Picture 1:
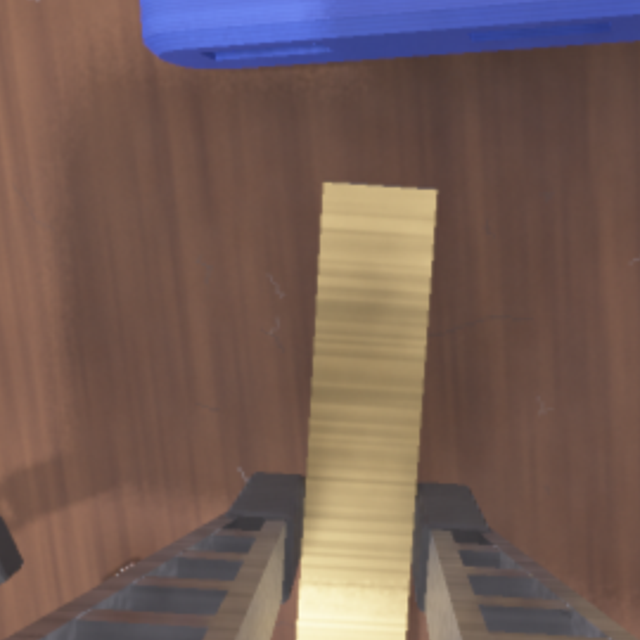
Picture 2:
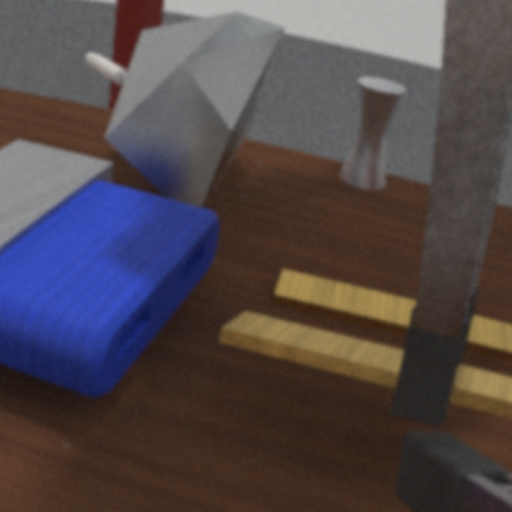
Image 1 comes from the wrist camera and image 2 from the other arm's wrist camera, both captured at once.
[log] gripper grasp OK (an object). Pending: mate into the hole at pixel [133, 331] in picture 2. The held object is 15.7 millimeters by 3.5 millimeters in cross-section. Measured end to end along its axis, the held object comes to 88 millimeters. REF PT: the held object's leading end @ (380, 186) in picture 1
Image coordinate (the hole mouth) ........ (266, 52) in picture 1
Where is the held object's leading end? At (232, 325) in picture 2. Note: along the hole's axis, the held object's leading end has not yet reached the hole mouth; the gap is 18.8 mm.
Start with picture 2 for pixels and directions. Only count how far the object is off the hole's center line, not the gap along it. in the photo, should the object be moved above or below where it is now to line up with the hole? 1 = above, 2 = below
2
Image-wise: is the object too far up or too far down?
Too far up
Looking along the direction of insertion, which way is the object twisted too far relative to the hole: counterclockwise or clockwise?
clockwise
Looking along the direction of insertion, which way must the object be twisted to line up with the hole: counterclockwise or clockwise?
counterclockwise
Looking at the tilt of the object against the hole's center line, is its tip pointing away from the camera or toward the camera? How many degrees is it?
6.9 degrees away
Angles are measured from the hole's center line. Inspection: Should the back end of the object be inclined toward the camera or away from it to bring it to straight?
The back end should be inclined 6.9° away from the camera.
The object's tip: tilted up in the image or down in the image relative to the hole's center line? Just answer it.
down
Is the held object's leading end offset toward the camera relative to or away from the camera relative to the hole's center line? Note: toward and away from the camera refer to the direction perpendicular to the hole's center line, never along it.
away
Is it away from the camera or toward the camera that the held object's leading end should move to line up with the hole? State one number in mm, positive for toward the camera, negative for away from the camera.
13.3
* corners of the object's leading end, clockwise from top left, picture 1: (323, 181), (437, 188), (435, 192), (325, 184)
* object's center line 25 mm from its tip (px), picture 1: (368, 363)
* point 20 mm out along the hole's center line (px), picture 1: (273, 198)
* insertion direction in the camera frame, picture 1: [-0.02, -0.98, -0.18]
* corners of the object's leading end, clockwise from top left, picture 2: (220, 327), (244, 311), (243, 324), (218, 341)
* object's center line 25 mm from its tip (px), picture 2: (332, 351)
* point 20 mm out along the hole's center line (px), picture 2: (215, 358)
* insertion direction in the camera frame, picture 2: [-0.91, -0.29, 0.31]
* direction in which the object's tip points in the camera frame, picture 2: [-0.88, -0.23, 0.42]
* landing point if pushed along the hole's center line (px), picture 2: (160, 303)
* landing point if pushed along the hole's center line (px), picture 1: (376, 45)
